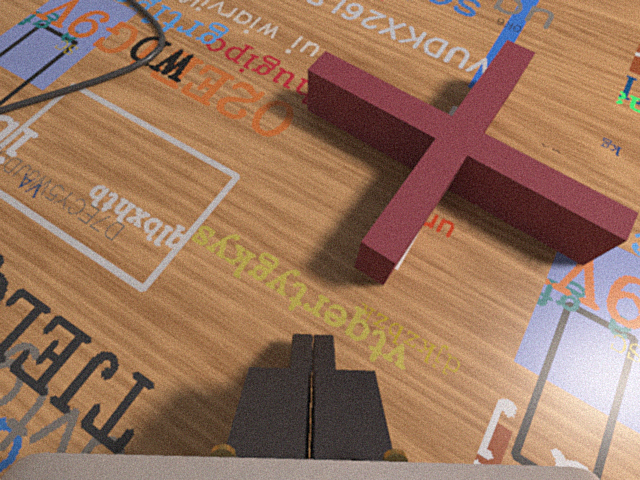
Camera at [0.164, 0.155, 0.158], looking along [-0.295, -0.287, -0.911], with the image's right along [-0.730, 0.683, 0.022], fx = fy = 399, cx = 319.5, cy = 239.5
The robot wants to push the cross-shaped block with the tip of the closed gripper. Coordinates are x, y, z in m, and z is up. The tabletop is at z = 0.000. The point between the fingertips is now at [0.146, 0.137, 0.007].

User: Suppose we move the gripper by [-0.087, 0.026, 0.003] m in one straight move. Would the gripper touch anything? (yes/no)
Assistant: no

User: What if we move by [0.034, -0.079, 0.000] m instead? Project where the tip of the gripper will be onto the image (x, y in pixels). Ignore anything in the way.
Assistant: [118, 259]
